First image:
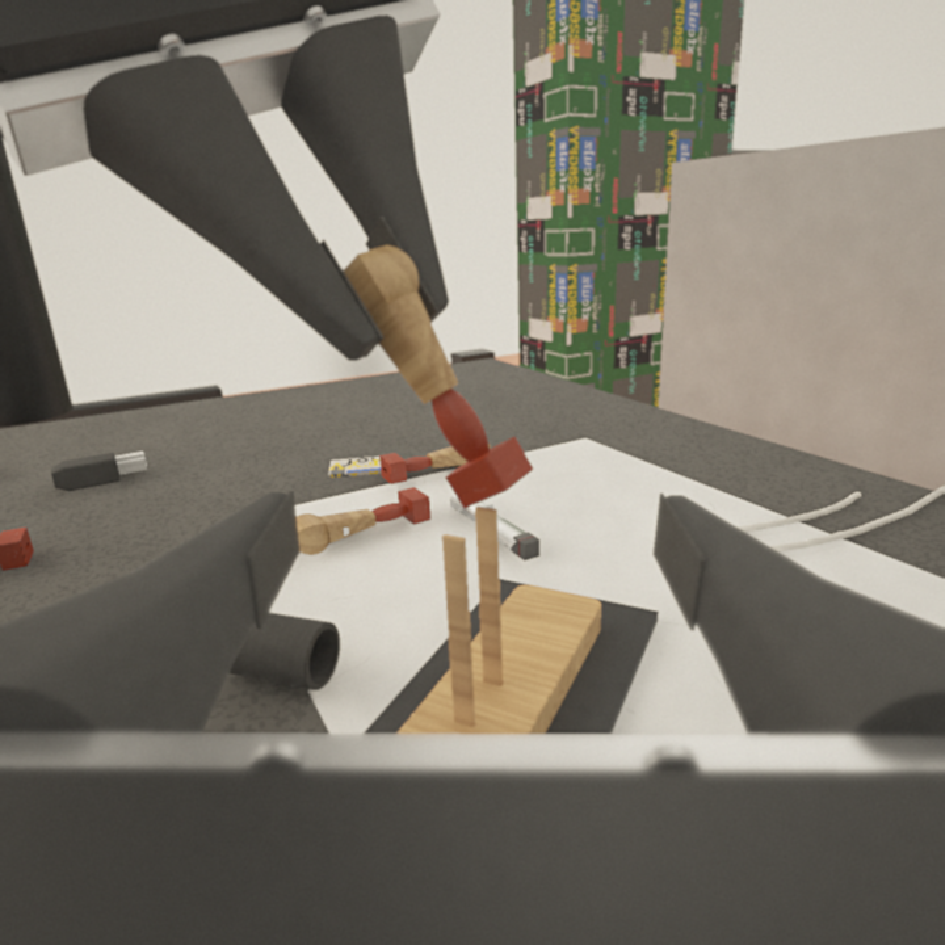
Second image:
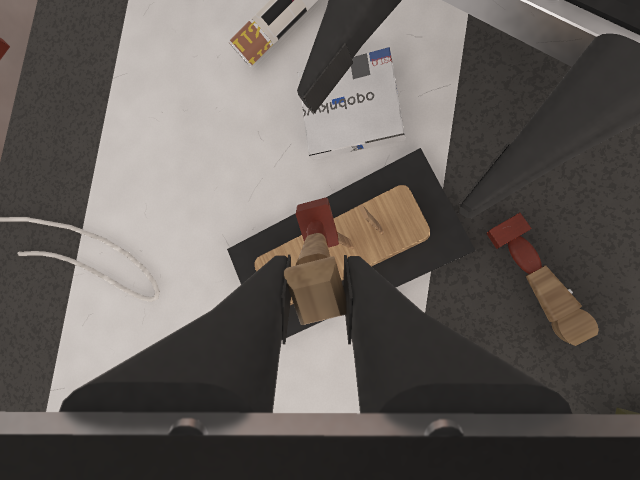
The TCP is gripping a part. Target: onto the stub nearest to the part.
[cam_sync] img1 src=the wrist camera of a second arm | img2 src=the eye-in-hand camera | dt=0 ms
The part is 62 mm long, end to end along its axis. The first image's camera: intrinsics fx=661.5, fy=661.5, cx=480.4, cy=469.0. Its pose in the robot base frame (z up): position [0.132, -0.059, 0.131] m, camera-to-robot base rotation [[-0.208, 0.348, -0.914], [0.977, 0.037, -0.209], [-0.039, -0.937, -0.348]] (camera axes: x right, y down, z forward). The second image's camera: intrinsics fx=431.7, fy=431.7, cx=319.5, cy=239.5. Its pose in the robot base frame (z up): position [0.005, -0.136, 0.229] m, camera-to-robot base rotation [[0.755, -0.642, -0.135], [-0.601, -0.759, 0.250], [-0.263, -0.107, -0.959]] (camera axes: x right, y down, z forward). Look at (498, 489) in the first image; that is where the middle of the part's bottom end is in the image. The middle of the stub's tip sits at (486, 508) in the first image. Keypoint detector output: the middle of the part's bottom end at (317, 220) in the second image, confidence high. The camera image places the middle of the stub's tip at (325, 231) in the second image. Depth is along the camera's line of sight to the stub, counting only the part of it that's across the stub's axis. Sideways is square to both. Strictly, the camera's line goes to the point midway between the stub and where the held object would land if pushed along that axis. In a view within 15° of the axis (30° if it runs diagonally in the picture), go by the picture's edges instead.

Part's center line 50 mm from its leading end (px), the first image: (389, 308)
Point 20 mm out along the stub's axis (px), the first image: (483, 431)
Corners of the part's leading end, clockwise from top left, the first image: (462, 510), (491, 487), (535, 468), (506, 491)
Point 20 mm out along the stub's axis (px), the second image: (310, 223)
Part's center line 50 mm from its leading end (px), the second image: (317, 280)
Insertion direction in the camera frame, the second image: [0.26, 0.11, 0.96]
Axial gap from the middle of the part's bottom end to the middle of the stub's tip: 5.7 mm
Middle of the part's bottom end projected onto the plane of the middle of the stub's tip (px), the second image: (321, 222)
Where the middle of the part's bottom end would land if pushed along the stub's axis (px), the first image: (499, 511)

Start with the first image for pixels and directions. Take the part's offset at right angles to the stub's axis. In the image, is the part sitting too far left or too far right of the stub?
Right

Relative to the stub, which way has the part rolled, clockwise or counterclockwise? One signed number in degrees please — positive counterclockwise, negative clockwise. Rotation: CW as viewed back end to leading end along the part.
-13

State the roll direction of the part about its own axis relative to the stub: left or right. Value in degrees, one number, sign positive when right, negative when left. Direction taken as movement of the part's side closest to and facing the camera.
-13

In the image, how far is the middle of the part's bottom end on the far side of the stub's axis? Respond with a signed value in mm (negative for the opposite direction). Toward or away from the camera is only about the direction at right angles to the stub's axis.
-1.6

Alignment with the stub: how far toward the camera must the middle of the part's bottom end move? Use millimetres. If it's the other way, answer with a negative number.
-1.6

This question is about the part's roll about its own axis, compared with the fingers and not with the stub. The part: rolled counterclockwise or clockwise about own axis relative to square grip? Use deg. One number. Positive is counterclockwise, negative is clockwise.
16

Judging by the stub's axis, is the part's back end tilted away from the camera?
Yes

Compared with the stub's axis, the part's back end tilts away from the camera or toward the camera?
Away

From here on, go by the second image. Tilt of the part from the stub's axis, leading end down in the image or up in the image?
Up

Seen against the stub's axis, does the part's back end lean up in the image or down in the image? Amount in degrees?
Down, 17°

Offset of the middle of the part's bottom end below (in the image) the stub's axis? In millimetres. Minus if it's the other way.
-2.2
